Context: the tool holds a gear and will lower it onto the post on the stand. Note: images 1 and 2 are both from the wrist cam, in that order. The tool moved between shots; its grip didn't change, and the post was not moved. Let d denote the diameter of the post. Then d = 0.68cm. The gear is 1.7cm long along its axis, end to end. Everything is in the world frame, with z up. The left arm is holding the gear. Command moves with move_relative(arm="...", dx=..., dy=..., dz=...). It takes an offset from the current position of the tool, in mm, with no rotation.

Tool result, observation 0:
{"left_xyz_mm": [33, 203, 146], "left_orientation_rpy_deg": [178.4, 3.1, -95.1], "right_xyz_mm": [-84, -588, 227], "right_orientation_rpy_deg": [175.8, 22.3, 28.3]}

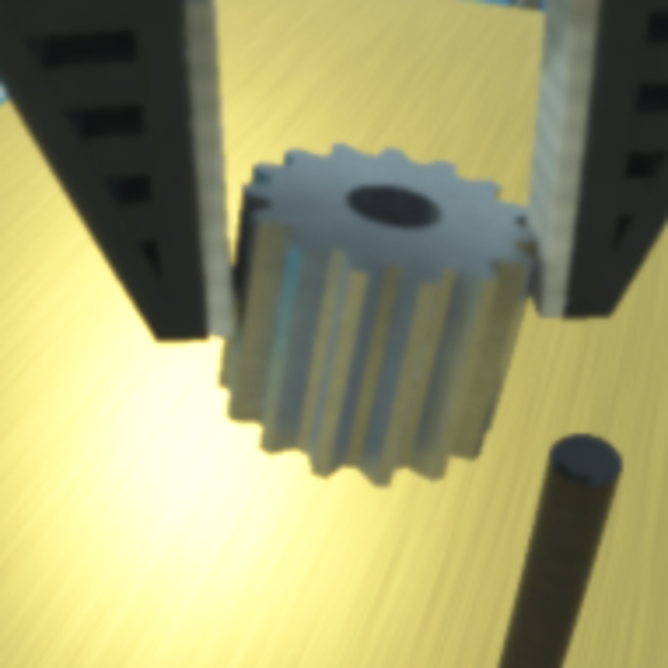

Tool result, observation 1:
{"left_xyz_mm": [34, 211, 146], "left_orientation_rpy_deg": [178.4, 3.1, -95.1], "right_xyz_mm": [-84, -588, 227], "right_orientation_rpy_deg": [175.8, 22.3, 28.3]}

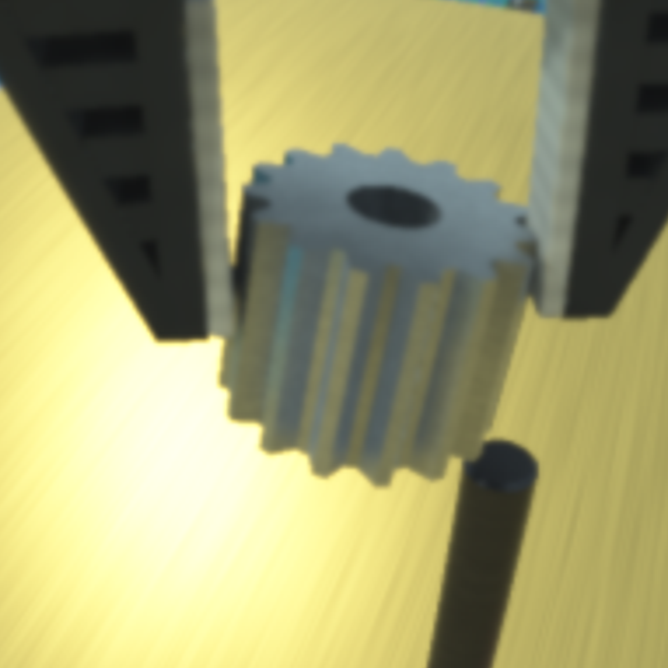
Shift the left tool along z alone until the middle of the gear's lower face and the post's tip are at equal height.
move_relative(arm="left", dx=0, dy=0, dz=-9)

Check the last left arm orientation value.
[178.4, 3.1, -95.1]

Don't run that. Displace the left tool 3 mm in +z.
move_relative(arm="left", dx=0, dy=0, dz=3)
